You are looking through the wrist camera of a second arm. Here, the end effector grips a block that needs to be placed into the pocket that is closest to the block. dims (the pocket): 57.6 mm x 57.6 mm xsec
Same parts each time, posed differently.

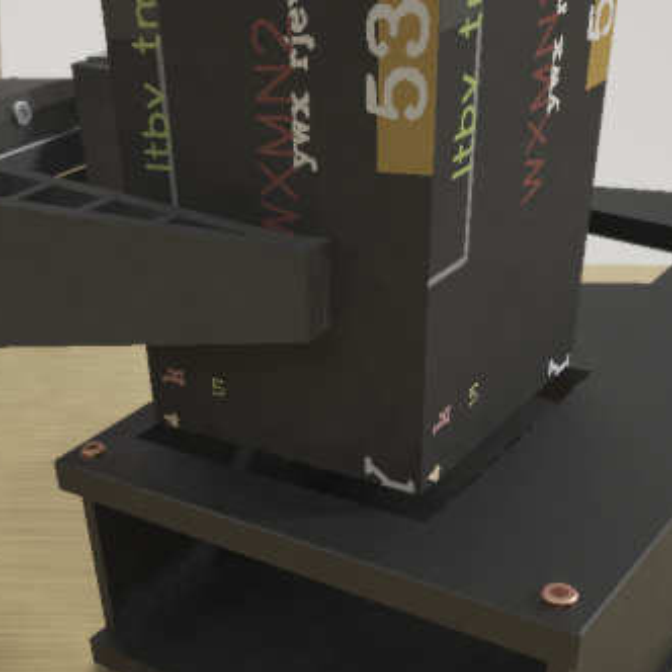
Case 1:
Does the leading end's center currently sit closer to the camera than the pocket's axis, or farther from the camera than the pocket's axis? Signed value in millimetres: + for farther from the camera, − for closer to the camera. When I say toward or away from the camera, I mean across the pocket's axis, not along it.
0
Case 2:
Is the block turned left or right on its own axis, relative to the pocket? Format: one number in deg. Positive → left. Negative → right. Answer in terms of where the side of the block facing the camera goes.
0.0
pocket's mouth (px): (361, 404)

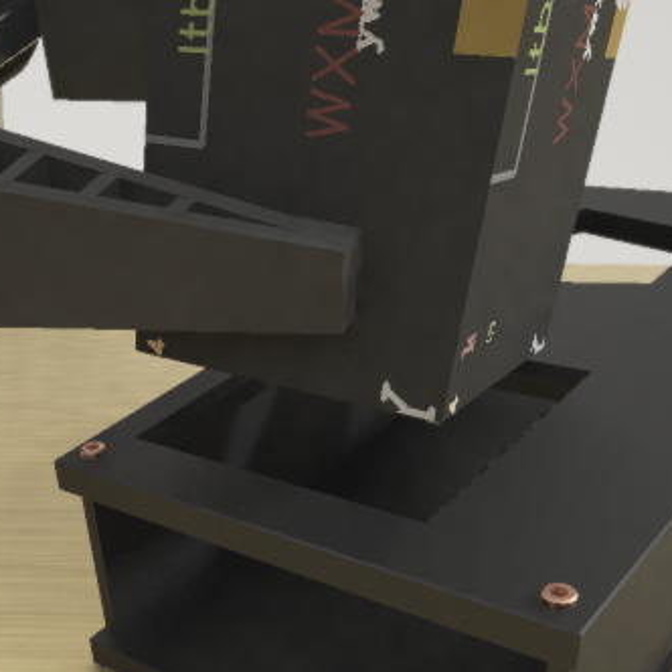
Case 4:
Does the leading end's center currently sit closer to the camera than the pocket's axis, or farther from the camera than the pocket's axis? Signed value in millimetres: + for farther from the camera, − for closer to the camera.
-2
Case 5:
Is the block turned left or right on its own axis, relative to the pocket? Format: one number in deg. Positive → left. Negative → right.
-7.5
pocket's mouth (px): (361, 404)

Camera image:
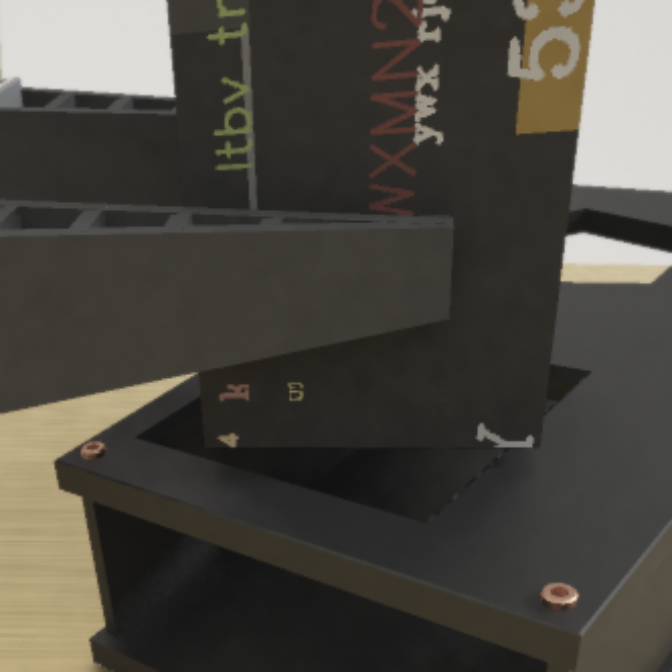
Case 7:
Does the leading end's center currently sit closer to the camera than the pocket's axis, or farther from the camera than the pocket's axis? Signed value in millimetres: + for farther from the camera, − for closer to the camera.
4
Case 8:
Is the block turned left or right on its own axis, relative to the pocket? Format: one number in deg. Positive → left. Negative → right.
-28.7
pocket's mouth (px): (361, 404)

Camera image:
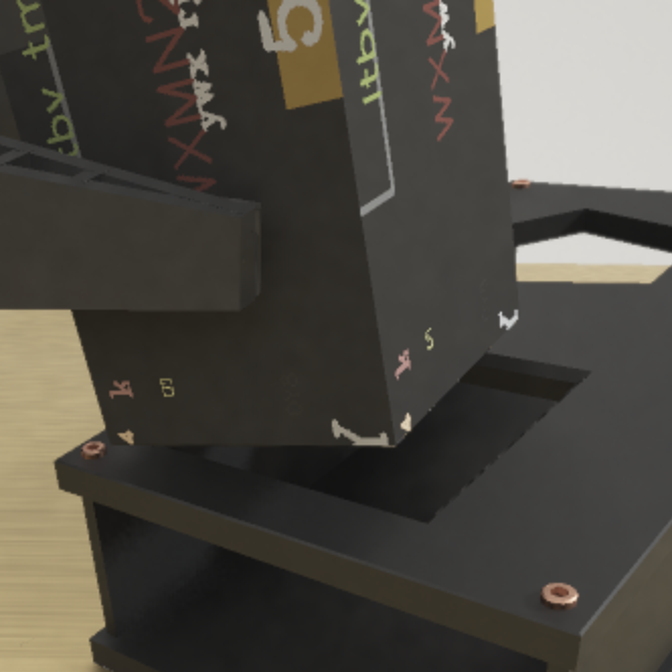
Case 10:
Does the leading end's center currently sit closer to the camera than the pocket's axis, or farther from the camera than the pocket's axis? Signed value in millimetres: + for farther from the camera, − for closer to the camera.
-6
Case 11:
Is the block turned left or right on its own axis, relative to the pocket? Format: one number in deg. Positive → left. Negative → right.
-7.1
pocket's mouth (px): (361, 404)

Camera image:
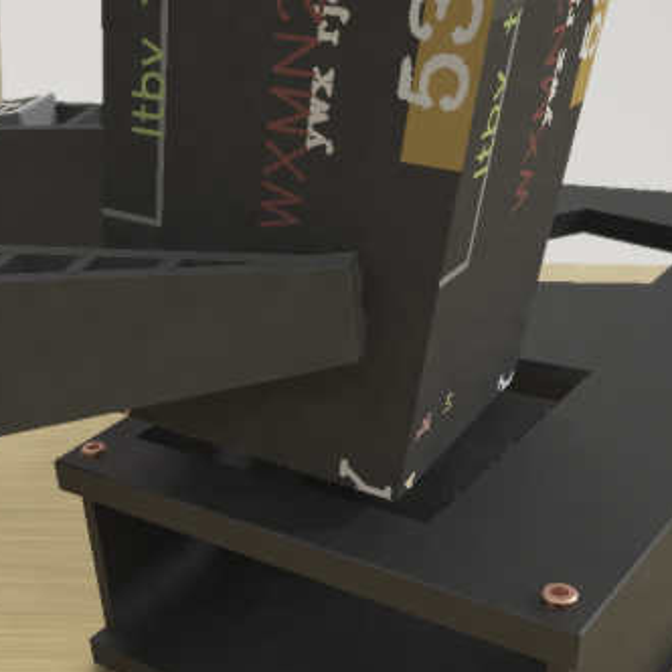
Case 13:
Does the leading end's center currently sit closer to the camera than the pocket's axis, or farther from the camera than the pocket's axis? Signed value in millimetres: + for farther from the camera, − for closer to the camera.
-6
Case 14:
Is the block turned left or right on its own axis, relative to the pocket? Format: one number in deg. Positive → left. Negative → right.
-7.3
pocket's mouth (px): (361, 404)

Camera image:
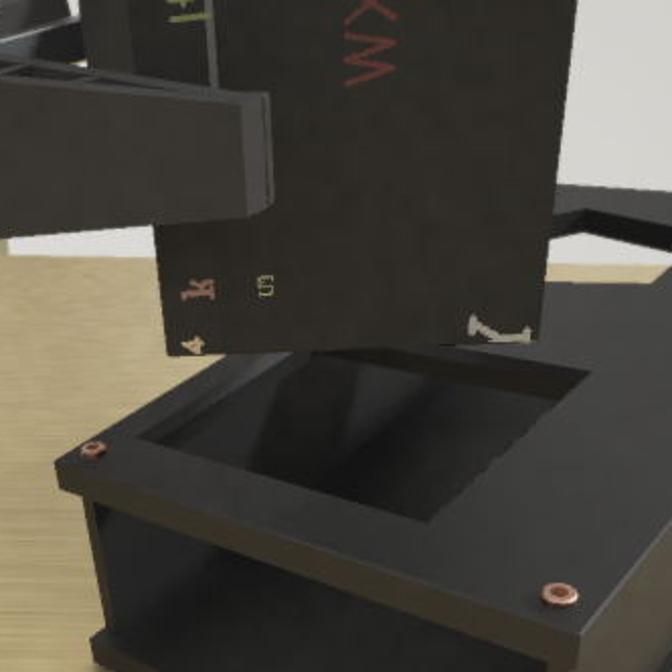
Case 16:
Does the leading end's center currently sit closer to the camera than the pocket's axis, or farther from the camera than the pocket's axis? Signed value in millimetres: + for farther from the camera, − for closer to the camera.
-3
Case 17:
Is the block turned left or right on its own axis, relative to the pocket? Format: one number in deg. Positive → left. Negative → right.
-30.7
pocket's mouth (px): (361, 404)

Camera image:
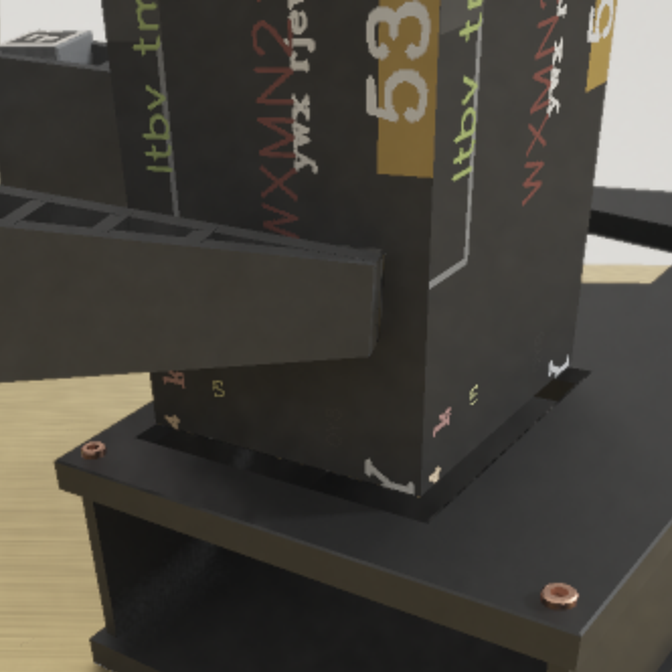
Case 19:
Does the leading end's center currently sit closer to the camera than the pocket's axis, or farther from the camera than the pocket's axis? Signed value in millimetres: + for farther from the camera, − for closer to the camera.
0
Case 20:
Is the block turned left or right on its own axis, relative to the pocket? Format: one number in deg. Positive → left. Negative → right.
0.0
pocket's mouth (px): (361, 404)

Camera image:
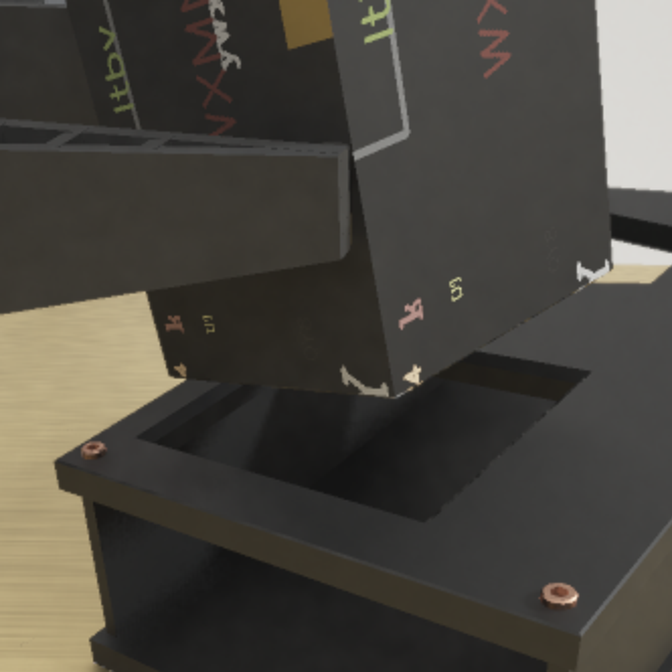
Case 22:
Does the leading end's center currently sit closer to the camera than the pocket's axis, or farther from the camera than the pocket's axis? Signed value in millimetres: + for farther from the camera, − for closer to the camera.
-1
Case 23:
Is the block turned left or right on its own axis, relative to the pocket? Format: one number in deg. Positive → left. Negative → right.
10.0
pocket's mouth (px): (361, 404)
